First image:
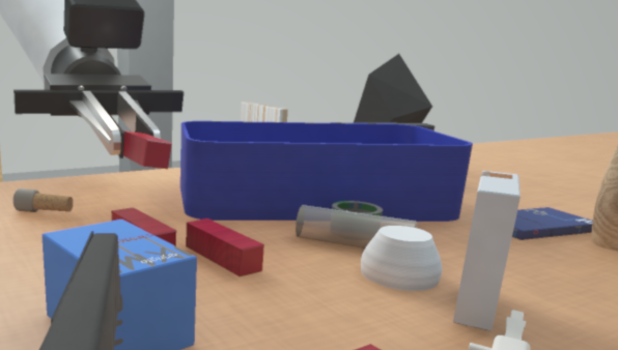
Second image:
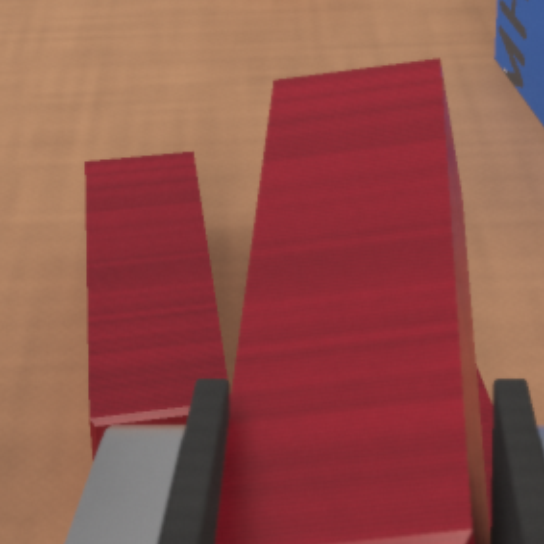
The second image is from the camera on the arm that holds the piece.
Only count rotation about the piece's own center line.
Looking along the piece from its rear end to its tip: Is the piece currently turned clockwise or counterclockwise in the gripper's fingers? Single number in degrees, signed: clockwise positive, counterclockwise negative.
-9
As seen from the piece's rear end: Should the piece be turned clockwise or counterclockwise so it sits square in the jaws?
clockwise
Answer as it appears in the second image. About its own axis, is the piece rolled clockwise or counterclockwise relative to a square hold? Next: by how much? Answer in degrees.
counterclockwise, 9°
